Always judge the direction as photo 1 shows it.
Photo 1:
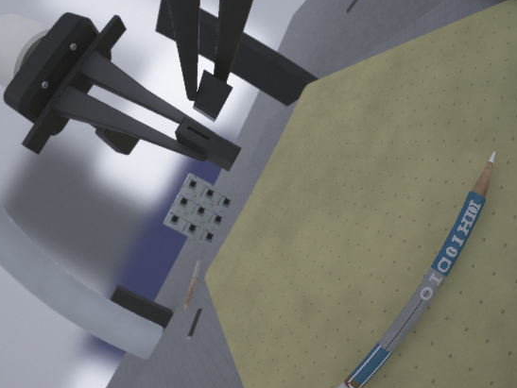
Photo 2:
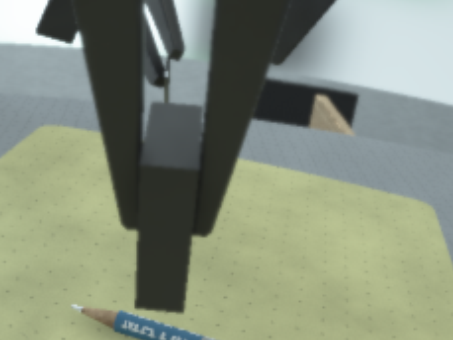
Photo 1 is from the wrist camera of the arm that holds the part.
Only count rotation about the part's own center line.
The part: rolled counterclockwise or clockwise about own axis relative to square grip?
Clockwise
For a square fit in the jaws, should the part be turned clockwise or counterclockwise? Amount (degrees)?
27° counterclockwise
